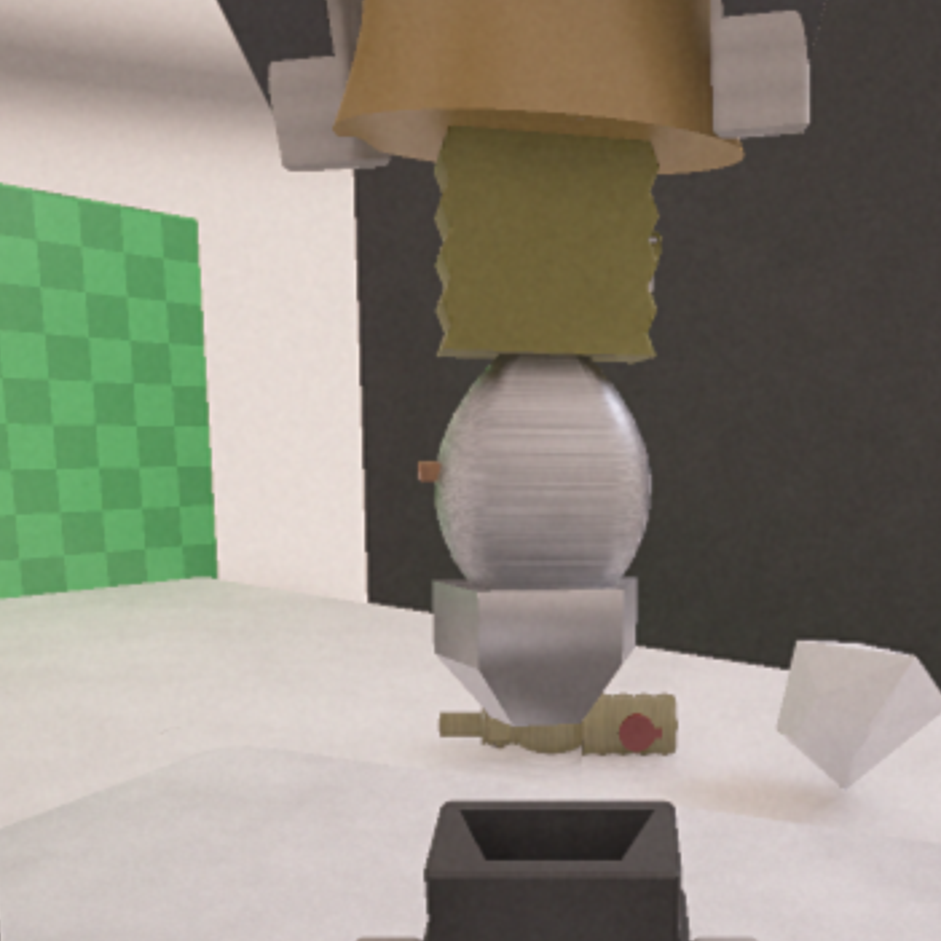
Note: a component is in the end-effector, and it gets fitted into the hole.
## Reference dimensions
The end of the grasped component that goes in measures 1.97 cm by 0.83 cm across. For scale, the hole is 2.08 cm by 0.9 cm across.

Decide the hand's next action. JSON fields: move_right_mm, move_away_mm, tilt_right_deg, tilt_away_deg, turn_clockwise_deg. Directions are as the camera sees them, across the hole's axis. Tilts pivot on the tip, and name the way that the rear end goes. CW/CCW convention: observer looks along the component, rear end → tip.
{"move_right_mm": 0.9, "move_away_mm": 3.3, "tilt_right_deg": -2, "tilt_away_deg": -13, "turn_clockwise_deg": 13}
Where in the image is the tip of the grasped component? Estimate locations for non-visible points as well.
(543, 719)
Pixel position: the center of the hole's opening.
(555, 834)
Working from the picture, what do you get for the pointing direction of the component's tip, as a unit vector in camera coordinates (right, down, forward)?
[-0.01, 0.98, 0.18]
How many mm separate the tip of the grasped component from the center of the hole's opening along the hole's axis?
15.0 mm
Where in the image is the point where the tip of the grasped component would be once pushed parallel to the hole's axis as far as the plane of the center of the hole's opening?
(547, 853)
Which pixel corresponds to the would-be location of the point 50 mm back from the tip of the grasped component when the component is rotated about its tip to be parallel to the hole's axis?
(527, 128)
